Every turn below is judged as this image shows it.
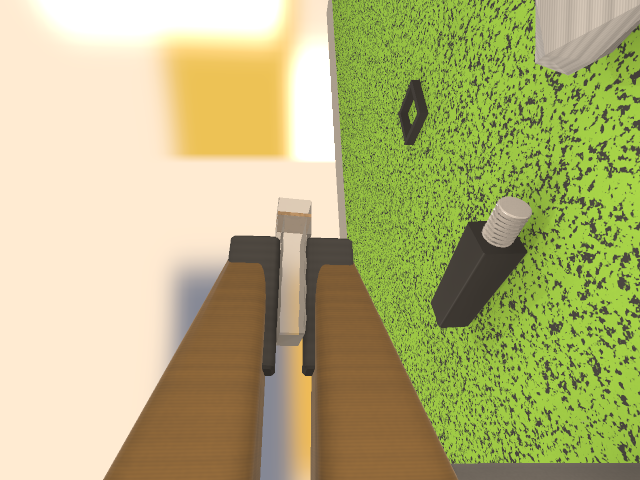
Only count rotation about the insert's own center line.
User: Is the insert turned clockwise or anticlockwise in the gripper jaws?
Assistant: Clockwise
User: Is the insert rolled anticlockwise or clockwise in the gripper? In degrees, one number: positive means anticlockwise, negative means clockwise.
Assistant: -5
